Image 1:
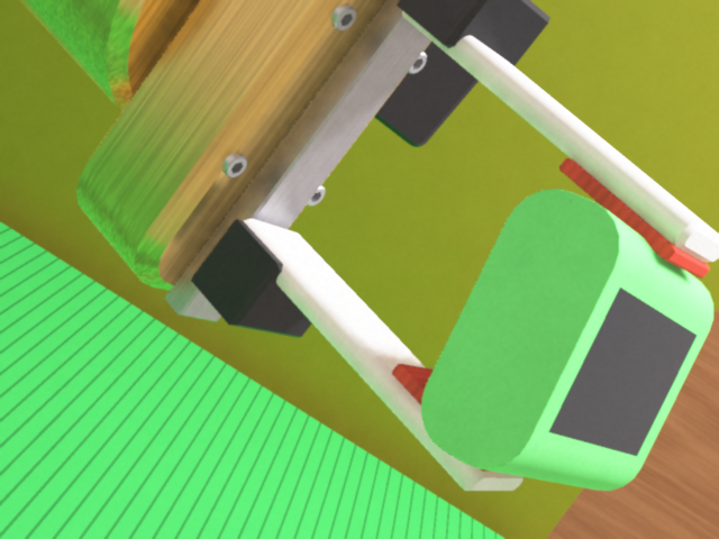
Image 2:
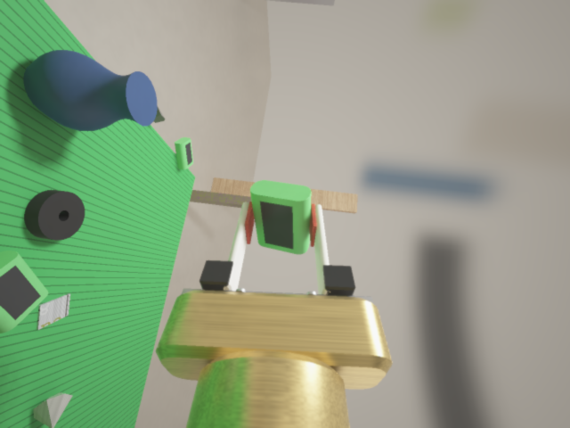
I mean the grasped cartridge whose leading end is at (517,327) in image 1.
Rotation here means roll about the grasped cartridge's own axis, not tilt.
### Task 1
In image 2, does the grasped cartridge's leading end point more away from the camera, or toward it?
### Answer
Away
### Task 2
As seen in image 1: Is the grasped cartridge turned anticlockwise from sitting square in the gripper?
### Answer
Yes
